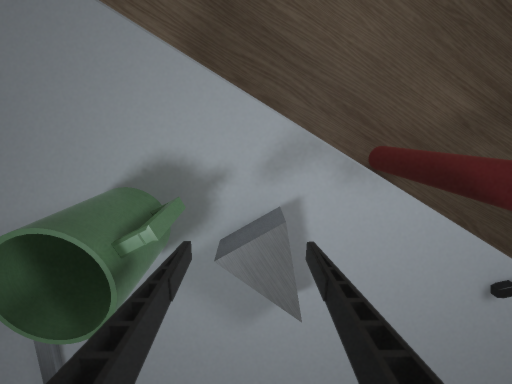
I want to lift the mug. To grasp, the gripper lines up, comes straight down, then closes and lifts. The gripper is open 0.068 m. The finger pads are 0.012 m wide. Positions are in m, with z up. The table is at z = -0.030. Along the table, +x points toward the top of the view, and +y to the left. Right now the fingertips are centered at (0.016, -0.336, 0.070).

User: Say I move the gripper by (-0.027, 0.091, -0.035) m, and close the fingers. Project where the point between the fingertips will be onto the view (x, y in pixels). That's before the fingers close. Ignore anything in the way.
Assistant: (129, 261)

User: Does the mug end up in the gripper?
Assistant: Yes

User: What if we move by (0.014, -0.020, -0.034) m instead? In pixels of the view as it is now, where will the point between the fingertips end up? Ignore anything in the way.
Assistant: (277, 209)

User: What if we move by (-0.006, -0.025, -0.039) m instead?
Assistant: (282, 231)

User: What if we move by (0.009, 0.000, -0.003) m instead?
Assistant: (249, 233)

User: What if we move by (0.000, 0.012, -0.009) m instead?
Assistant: (230, 243)
